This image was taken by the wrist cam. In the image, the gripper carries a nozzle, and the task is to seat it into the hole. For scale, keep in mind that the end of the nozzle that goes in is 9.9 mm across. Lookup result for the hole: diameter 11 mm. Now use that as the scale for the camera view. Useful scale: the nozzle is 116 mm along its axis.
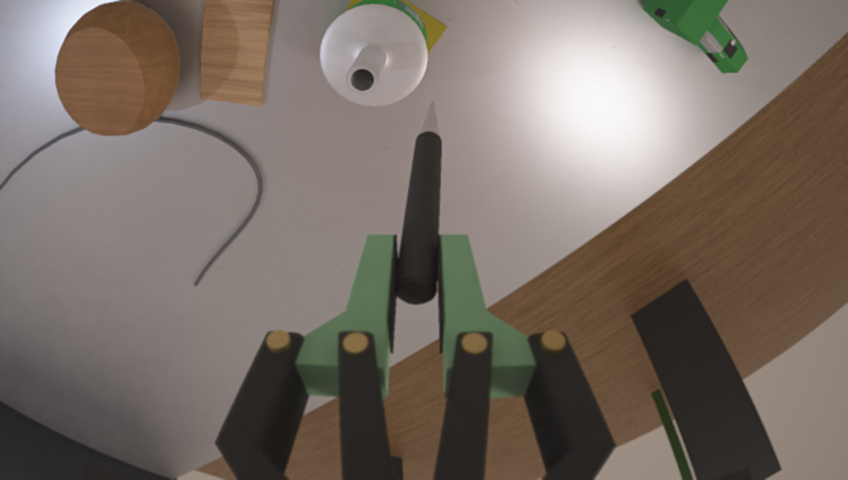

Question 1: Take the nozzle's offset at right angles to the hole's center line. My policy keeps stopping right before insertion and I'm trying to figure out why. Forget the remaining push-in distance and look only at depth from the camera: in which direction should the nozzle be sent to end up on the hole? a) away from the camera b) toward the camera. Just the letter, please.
b
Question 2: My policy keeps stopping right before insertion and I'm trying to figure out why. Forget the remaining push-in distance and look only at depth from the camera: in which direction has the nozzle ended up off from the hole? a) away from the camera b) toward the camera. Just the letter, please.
a
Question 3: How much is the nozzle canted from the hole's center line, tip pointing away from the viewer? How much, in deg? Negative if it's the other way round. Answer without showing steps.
-2
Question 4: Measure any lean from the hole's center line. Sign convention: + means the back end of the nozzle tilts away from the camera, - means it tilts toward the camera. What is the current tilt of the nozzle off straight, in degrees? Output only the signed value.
+2
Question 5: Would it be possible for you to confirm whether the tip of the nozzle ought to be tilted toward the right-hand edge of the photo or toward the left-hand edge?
It ought to be tilted toward the left-hand edge.
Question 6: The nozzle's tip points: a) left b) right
b
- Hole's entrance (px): x=362, y=79
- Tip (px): x=432, y=103
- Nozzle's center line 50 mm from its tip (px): x=427, y=154
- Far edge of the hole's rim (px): x=360, y=90
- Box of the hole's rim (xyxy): [350, 68, 374, 90]
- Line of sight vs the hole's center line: 19°
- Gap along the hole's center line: 3.5 mm
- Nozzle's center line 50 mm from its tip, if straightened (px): x=434, y=151
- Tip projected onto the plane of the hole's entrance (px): x=432, y=100
